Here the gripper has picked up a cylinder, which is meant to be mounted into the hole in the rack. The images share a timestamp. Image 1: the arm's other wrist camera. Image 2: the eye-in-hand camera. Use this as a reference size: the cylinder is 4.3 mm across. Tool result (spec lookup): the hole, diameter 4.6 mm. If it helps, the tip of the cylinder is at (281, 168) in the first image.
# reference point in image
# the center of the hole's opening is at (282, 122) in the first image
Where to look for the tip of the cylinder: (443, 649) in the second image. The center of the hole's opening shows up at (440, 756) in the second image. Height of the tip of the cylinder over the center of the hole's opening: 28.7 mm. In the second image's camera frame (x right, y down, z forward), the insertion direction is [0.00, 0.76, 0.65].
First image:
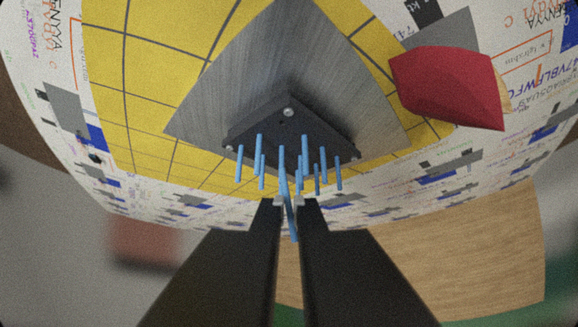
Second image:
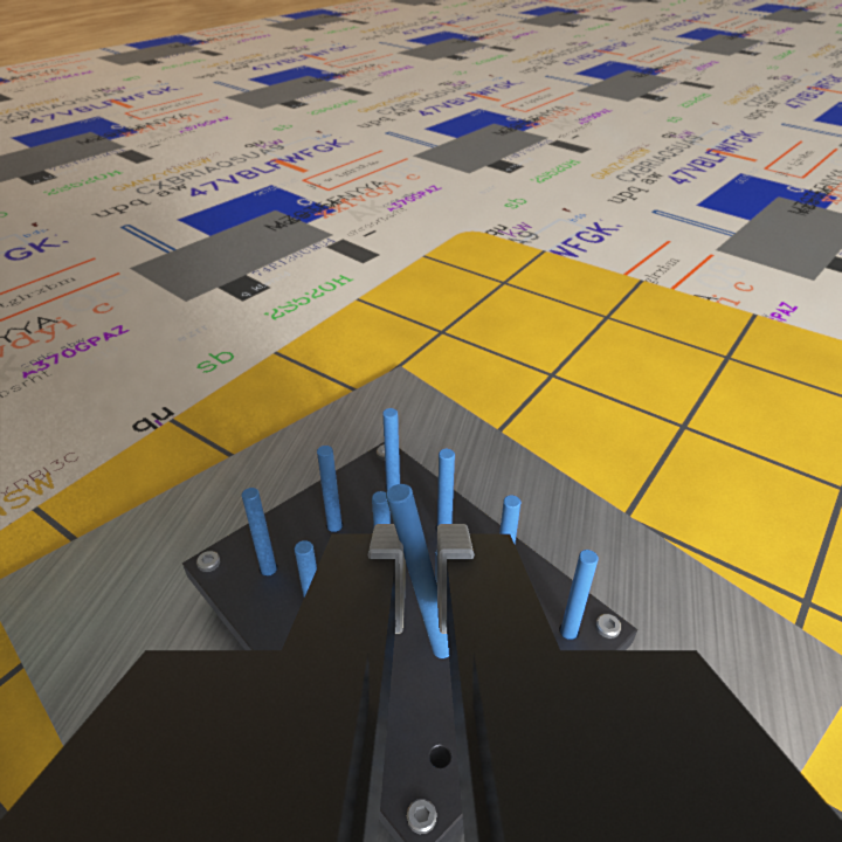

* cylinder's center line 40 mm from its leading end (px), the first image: (293, 231)
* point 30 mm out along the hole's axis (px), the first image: (281, 164)
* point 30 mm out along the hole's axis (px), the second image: (443, 689)
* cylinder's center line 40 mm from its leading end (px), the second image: (406, 519)
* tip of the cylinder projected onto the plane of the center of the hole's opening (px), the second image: (440, 715)
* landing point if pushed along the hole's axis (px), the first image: (282, 130)
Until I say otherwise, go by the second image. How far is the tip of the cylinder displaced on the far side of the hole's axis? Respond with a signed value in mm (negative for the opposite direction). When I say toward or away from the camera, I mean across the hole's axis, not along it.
9.2
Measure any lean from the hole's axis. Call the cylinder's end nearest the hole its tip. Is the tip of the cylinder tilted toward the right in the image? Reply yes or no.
yes
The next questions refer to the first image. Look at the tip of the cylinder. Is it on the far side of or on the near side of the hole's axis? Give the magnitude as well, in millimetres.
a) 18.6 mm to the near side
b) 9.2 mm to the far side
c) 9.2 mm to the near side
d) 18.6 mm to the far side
b
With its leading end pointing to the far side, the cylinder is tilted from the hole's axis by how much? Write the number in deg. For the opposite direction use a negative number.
-0.5
